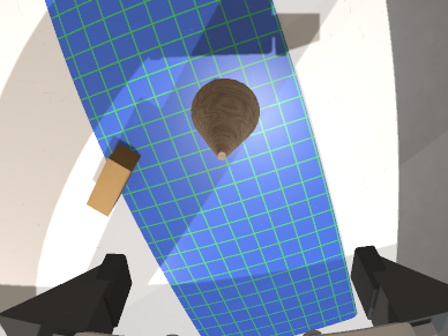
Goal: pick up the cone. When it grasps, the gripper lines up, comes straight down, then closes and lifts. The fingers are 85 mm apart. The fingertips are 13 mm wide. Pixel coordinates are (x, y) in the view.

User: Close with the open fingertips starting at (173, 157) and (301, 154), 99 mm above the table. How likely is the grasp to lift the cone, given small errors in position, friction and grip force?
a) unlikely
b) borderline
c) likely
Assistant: c
